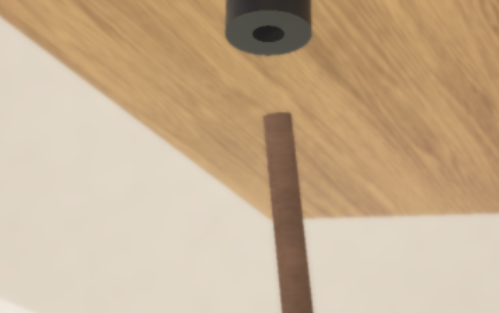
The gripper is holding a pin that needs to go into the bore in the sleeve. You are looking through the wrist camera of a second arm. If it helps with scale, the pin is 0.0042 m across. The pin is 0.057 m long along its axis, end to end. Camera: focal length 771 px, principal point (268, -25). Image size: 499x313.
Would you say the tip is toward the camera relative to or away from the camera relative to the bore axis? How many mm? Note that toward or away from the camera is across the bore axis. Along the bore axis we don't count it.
Away, 4.3 mm
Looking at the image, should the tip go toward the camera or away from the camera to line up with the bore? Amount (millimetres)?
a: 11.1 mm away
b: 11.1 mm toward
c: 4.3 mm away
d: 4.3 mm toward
d
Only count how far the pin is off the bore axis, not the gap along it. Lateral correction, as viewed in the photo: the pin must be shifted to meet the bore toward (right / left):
Left
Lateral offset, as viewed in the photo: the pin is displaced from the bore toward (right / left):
Right
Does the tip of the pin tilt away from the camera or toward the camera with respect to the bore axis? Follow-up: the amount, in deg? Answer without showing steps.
Toward, 14 deg
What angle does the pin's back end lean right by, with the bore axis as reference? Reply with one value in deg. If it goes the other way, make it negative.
6
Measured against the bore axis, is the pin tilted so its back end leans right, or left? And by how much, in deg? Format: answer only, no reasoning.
Right, 6 deg
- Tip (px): (277, 115)
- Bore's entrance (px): (268, 34)
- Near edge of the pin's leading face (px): (277, 112)
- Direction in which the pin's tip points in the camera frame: [-0.10, -0.92, 0.37]
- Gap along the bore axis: 11.0 mm
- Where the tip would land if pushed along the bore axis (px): (276, 48)
